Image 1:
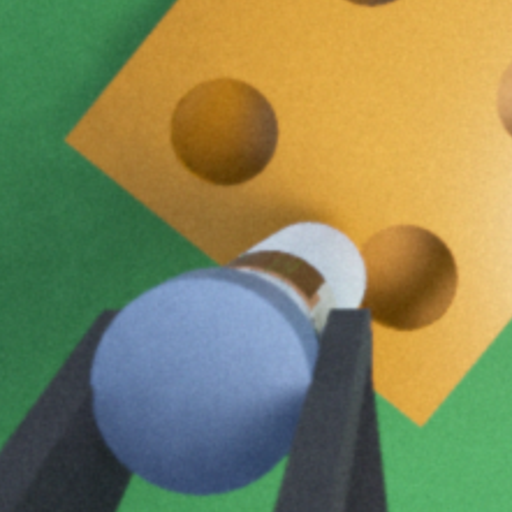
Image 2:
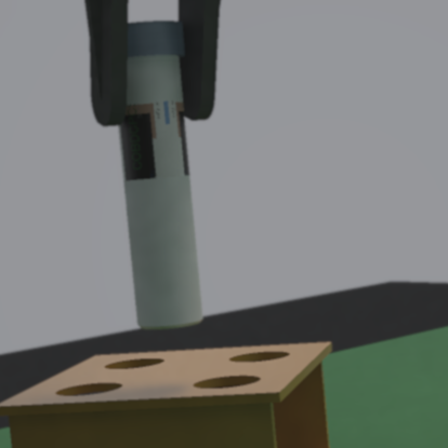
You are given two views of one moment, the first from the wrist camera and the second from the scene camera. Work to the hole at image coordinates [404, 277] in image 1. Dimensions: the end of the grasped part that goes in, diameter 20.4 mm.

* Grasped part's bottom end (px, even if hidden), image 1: (310, 277)
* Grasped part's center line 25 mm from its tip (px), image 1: (290, 297)
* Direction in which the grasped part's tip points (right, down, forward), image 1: [-0.02, -0.05, 1.00]
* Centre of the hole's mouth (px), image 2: (226, 381)
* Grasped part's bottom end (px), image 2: (170, 324)
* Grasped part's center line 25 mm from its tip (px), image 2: (163, 244)
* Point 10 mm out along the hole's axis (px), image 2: (224, 350)
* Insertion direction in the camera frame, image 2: [0.08, 0.99, 0.07]
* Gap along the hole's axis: 20.5 mm
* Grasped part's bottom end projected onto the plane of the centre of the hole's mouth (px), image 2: (176, 389)
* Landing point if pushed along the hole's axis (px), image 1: (323, 264)

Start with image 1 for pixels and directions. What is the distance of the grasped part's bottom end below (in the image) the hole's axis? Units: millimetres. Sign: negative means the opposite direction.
-2.8

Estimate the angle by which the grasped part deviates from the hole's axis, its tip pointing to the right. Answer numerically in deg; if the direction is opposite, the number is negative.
0.0

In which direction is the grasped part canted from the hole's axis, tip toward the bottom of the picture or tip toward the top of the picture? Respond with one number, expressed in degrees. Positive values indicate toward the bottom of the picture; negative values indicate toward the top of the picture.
0.0
